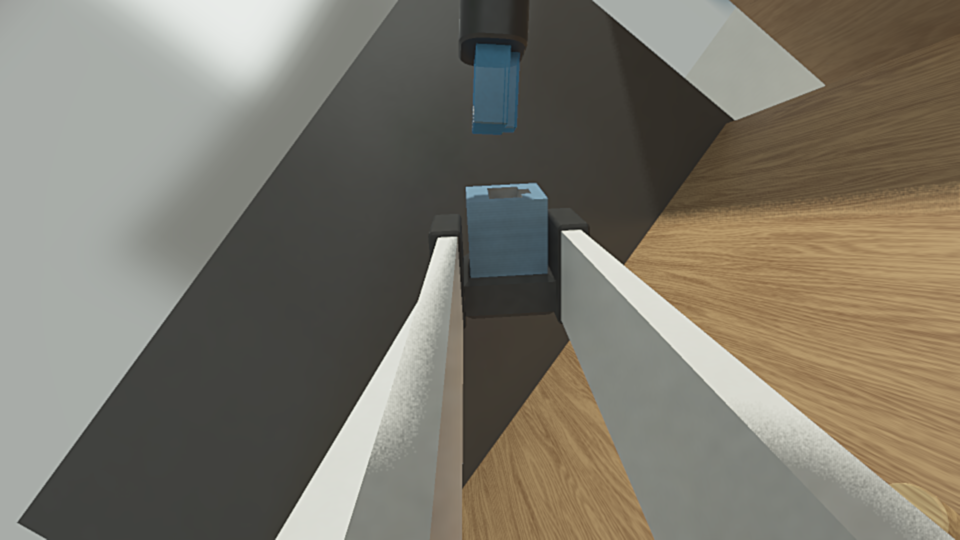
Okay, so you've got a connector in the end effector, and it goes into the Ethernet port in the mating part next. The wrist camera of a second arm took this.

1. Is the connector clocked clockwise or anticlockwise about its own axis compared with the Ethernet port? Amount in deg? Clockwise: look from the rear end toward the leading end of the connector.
1° anticlockwise
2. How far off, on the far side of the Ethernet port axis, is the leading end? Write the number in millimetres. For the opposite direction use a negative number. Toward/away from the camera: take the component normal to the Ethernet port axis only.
-0.1
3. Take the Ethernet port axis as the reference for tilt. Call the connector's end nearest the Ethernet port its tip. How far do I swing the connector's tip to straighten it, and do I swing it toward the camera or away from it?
16°, away from the camera
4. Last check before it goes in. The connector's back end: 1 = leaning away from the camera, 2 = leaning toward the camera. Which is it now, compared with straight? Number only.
1
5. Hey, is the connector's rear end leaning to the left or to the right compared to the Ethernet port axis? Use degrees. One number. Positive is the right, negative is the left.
4
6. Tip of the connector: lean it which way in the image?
Right
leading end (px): (488,129)
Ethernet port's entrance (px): (503,192)
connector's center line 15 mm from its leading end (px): (491,54)
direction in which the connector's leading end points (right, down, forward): [-0.04, 1.00, 0.09]
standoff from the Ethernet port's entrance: 13.2 mm
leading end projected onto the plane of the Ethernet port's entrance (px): (491,193)
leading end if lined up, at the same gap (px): (501,128)
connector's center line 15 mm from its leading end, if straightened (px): (485,49)
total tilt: 16°
